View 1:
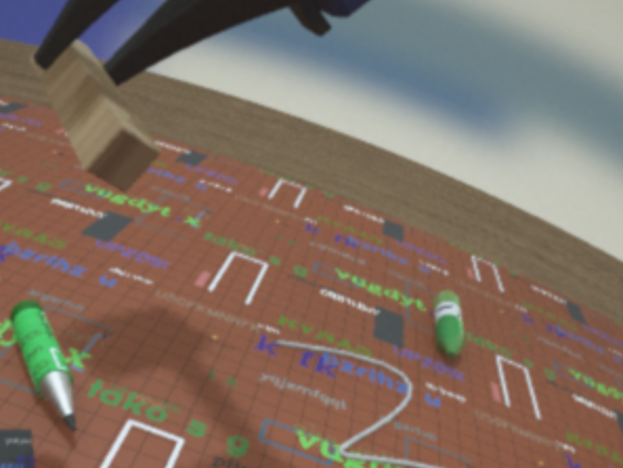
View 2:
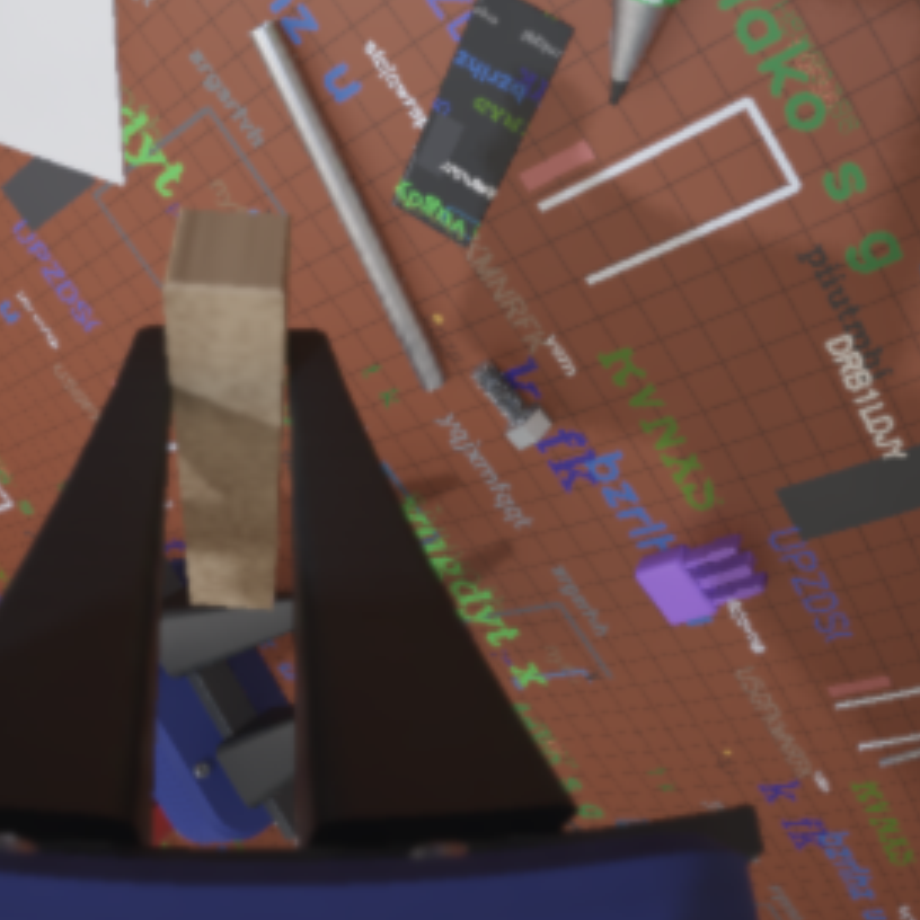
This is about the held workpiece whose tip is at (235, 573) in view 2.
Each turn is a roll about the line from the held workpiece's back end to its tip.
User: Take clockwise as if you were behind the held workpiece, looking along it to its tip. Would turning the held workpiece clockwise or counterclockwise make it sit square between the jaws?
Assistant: counterclockwise
